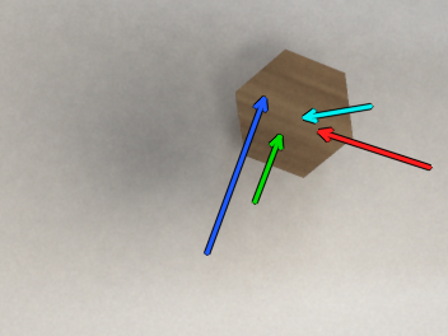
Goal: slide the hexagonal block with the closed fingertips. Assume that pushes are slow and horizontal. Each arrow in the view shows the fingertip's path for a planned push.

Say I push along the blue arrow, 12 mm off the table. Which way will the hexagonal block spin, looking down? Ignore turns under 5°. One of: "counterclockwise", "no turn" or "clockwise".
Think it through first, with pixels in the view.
The push goes from (207, 253) to (264, 98).
In the view, it goes mostly up.
The center of mass is at (289, 118).
The push's line passes left of the center of mass.
Pushing up, left of the center of mass, turns it clockwise.
Answer: clockwise
